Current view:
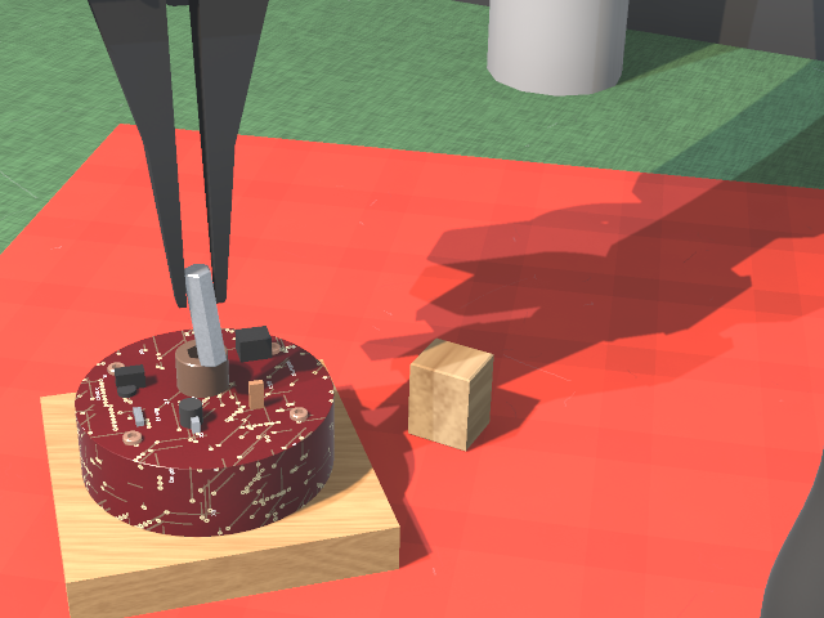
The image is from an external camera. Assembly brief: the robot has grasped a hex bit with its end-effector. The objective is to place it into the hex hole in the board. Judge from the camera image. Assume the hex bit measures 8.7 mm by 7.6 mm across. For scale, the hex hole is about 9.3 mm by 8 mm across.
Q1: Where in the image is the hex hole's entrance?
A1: (201, 351)

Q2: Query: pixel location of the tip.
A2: (212, 361)

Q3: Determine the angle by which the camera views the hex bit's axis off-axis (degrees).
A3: 61°

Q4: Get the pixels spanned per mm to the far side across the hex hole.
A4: 1.7

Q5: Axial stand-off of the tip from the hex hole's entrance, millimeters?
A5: 3.0 mm

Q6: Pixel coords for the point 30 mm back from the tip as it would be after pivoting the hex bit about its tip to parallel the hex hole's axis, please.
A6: (208, 271)

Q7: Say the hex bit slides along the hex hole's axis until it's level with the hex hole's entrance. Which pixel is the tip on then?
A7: (213, 369)

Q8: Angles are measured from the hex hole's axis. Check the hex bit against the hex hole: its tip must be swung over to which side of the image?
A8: Left

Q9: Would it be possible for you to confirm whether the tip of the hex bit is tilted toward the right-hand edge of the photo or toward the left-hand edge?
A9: It is tilted toward the right-hand edge.

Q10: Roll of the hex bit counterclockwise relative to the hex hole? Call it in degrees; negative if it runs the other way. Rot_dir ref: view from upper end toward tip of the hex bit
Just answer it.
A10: 0

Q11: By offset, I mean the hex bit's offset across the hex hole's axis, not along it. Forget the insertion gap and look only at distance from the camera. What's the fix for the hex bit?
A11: Move it away from the camera.

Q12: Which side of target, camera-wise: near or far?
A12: Near.

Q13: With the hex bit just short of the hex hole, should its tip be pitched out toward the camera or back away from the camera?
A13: Back away from the camera
